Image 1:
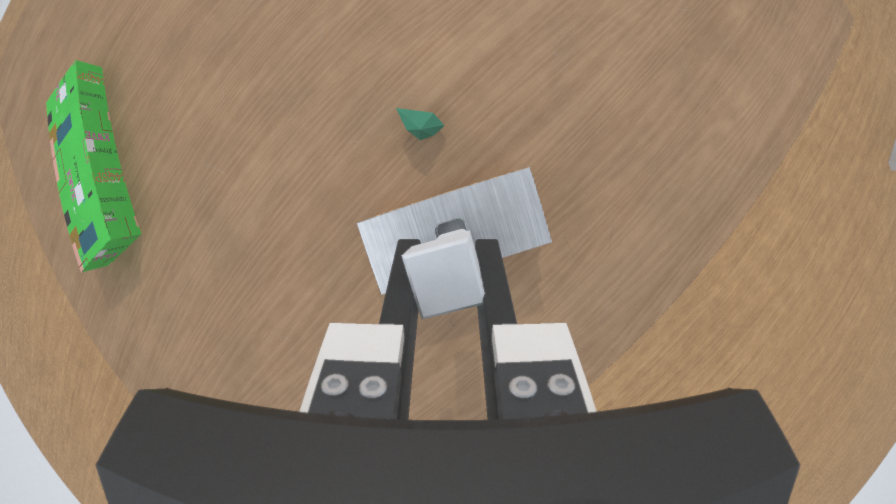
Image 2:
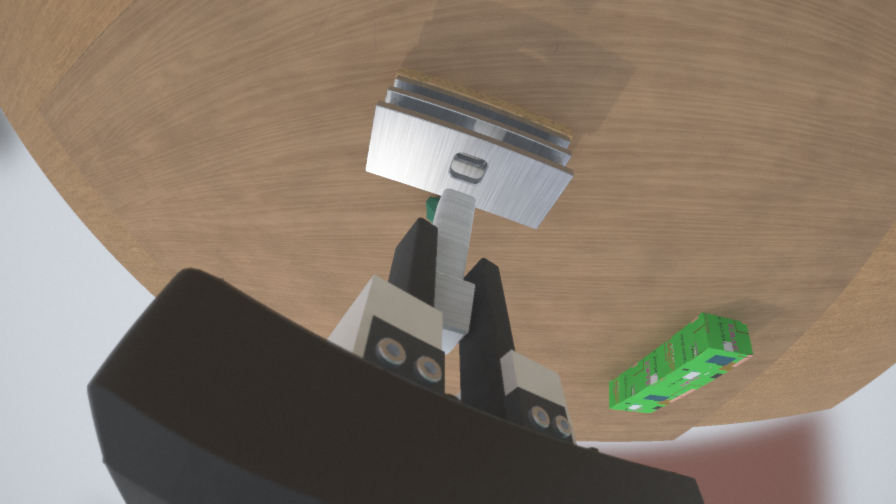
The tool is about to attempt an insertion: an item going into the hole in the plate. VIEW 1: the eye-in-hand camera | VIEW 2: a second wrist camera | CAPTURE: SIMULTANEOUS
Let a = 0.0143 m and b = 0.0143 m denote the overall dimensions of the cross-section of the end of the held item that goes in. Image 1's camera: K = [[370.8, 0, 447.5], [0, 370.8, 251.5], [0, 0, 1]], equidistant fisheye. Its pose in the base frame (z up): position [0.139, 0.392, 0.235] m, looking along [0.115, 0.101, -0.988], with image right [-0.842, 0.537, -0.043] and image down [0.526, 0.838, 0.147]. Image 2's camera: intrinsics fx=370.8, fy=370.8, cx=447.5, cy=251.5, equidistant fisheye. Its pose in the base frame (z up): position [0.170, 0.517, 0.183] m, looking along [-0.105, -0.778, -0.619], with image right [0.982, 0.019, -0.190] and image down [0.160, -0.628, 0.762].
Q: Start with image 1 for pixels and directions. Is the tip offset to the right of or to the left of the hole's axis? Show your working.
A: Tip at (455, 246), hole at (452, 236)
Gap along the axis ≈ 27.6 mm
Pushed straight in, it lands at (456, 239)
Its miss has a component of 4.3 px to the right
Scale that way ≈ 1.91 px/mm
Offset = 4.3 / 1.91 = 2.3 mm
Answer: Right

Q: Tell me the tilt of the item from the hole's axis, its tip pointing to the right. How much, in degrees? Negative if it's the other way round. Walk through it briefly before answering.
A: Tip at (455, 246)
50 mm back along its center line: (447, 271)
If it were straight, that would be at (451, 268)
The difference has a component of 4.3 px to the left
At about 3.16 px/mm, that's 4.3 / 3.16 = 1.4 mm
Its back end leans asin(1.4 / 50) = 2° that way, so its tip points to the right
Answer: 2

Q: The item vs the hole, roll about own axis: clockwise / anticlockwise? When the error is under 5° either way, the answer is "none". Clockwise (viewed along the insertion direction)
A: none

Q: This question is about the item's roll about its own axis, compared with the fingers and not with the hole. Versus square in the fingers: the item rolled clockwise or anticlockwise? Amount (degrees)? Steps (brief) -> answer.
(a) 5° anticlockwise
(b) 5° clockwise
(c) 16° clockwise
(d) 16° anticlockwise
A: Across its tip, its midline runs from (440, 251) to (470, 242)
Square in the fingers, that would run from (439, 246) to (471, 247)
So it's rolled about 16° anticlockwise
Answer: d

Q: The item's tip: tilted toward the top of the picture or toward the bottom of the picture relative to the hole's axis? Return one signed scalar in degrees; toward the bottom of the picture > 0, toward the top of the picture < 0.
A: -1
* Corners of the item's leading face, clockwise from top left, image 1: (435, 235), (466, 227), (474, 257), (444, 266)
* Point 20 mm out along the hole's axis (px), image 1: (451, 241)
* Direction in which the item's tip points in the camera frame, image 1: [0.07, -0.17, 0.98]
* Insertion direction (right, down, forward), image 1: [0.04, -0.15, 0.99]
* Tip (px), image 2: (456, 203)
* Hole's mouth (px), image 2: (468, 169)
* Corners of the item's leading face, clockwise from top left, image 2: (445, 186), (478, 198), (466, 219), (435, 209)
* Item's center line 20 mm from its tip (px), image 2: (448, 238)
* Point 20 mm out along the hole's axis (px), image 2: (461, 196)
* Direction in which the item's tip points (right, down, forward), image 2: [0.16, -0.77, 0.62]
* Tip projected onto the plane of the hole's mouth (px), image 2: (466, 164)

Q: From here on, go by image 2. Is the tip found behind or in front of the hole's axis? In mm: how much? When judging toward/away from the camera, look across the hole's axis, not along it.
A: 2.5 mm in front

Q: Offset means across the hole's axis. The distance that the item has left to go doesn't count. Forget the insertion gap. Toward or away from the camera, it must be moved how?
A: Away from the camera
